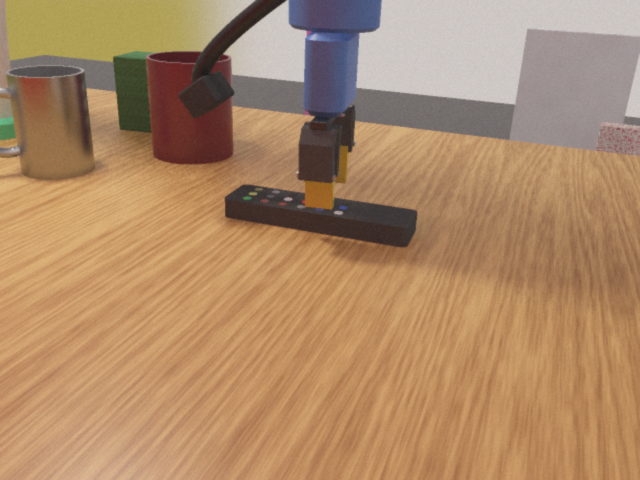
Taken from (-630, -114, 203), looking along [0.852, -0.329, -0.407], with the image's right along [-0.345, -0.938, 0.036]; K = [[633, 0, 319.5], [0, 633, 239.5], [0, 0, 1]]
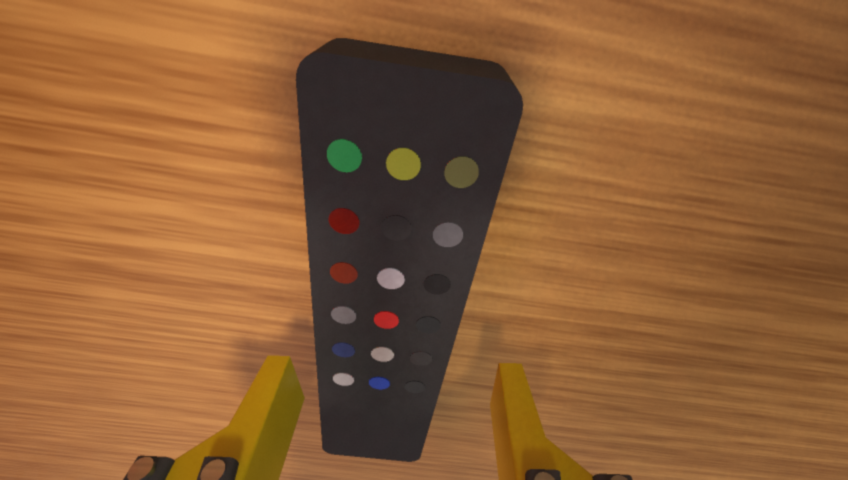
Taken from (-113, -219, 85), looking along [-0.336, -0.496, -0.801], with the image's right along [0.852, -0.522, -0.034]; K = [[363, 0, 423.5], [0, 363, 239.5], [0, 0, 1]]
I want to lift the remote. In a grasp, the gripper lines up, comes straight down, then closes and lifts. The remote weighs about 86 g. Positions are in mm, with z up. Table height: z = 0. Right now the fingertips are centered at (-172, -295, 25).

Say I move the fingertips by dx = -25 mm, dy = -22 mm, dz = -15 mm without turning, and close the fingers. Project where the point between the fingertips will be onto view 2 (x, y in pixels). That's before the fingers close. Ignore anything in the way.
(376, 391)

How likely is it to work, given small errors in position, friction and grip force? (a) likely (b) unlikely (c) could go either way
a
